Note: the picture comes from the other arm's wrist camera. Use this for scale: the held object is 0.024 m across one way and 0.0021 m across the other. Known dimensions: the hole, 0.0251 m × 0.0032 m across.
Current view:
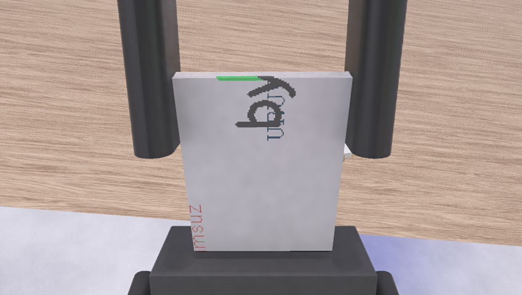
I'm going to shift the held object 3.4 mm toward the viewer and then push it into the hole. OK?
No. That move goes the wrong way. Tilt the held object's tail end 12° away from the viewer, pivoting on its leading end. Shift the held object 3.4 mm away from the viewer. Then slide it straight in.
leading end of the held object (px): (263, 247)
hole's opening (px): (263, 246)
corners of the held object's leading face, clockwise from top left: (196, 243), (330, 242), (331, 251), (194, 252)
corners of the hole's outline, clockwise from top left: (197, 242), (329, 242), (331, 251), (194, 251)
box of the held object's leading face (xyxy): [194, 242, 331, 252]
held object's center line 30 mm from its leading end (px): (262, 87)
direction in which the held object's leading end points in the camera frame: [0.00, 0.86, 0.50]
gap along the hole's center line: 2.1 mm
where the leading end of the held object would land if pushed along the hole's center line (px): (263, 257)
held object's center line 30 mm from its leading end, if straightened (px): (263, 76)
